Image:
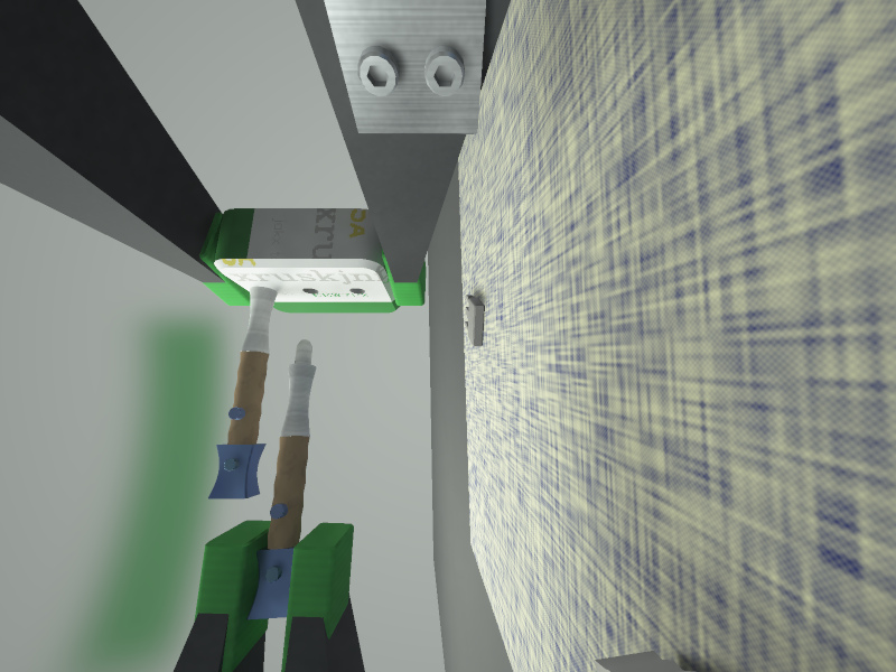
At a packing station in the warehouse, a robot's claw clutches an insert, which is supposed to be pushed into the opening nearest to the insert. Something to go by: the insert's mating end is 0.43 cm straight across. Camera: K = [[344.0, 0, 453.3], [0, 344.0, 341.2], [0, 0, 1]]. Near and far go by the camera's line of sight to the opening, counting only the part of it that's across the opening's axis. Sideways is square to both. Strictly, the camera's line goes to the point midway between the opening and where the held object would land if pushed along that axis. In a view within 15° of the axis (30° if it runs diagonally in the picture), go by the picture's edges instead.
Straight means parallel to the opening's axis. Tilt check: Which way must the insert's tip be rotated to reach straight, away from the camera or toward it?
The tip must be rotated 7° toward the camera.
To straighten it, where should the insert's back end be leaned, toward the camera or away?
It should be leaned away from the camera.
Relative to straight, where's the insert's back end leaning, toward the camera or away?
It's leaning toward the camera.
